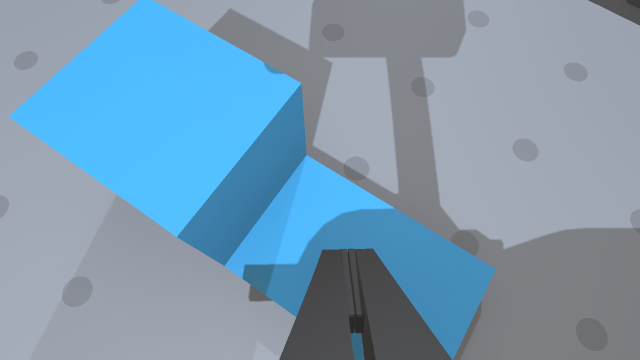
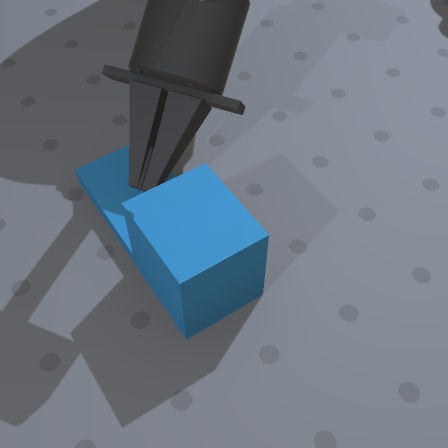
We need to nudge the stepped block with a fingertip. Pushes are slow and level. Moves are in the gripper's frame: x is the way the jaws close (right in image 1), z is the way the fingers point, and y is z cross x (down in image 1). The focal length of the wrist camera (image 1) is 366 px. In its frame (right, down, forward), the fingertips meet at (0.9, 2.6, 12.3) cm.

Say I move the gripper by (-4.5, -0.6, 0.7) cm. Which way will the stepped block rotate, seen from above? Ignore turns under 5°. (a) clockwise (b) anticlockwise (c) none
a

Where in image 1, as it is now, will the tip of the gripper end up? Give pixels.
(215, 231)

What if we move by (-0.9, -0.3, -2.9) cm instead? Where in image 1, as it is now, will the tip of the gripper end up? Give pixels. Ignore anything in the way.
(322, 322)

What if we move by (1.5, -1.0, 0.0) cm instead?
(394, 233)
